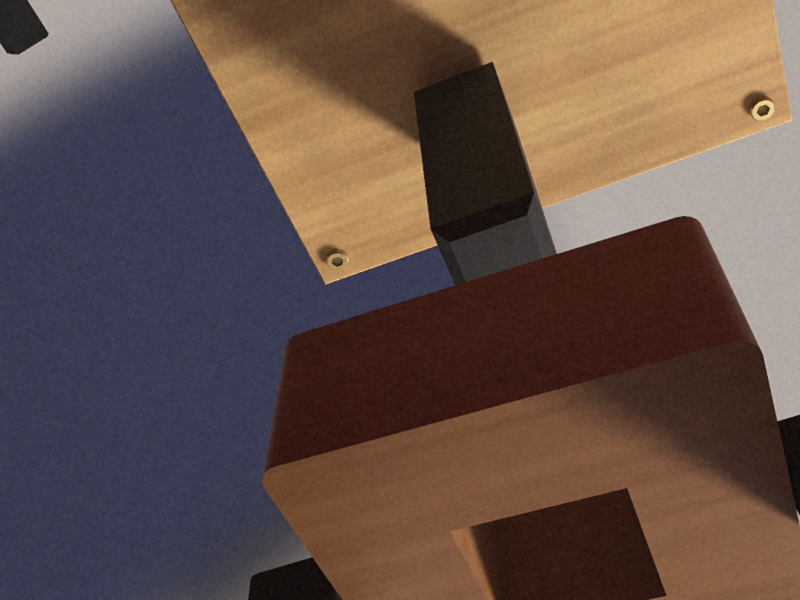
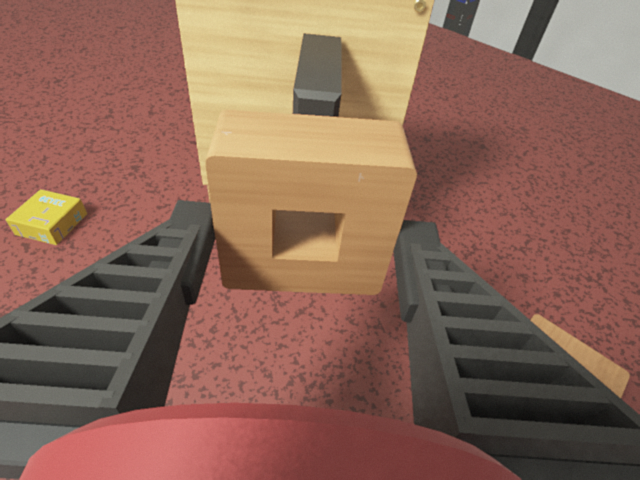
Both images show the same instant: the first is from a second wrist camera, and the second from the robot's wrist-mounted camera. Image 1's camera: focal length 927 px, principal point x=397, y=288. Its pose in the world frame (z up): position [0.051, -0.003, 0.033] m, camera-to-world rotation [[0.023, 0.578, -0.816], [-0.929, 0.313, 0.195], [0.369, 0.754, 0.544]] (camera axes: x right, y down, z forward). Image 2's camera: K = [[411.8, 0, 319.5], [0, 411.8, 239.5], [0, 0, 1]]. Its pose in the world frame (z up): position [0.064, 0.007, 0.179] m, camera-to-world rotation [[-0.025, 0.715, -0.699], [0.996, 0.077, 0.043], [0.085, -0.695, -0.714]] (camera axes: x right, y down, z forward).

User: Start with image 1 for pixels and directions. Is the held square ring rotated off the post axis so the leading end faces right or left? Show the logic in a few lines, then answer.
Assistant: Leading end at x=539, y=425
10 mm back along its center line: x=550, y=493
If it were straight, that would be at x=555, y=492
The difference has a component of 5.0 px left
At about 9.65 px/mm, that's 5.0 / 9.65 = 0.5 mm
Its tail end leans asin(0.5 / 10) = 3° that way, so its leading end points right
So: right
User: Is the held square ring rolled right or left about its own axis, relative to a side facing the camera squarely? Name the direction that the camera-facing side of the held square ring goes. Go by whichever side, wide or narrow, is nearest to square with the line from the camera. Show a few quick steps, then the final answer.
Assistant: Across its leading end, its midline runs from x=360, y=473 to x=737, y=372
Square to the camera, that would run from x=349, y=450 to x=740, y=398
So it's rolled about 10° left
So: left
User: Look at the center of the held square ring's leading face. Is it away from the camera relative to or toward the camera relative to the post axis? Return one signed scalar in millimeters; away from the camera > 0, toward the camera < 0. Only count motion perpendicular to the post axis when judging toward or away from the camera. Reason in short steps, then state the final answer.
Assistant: Image 1: leading end at x=539, y=425, post at x=500, y=260
Image 2: leading end at x=307, y=188, post at x=315, y=116
Let g be the gap along the axis, d the offset away from image 1's camera, and s the offset to the right in image 1
s ≈ 0.2 mm
In image 1 it looks 19.2 mm out along the axis: 0.56 g + 0.83 d = 19.2
In image 2 it looks 19.1 mm out along the axis: 0.48 g - 0.87 d - 0.11 s = 19.1
Solving: g = 36.8 mm, d = -1.7 mm
So: -1.7
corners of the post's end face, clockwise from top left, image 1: x=449, y=242, x=527, y=215, x=550, y=278, x=475, y=303
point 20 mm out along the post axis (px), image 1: x=520, y=346
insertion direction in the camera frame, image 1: [-0.03, -0.57, 0.82]
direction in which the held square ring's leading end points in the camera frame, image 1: [0.01, -0.59, 0.81]
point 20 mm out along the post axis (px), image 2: x=312, y=149
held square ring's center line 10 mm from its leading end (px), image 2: x=307, y=212
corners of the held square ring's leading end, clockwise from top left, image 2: x=218, y=108, x=404, y=121, x=372, y=246, x=231, y=240
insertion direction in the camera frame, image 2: [0.04, -0.71, 0.70]
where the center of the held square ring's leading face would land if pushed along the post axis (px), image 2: x=313, y=120
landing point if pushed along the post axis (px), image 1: x=499, y=251
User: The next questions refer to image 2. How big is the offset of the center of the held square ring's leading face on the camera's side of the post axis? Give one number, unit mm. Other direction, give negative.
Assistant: -1.7
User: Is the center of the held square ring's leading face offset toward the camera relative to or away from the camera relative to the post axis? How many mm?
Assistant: 1.7 mm away
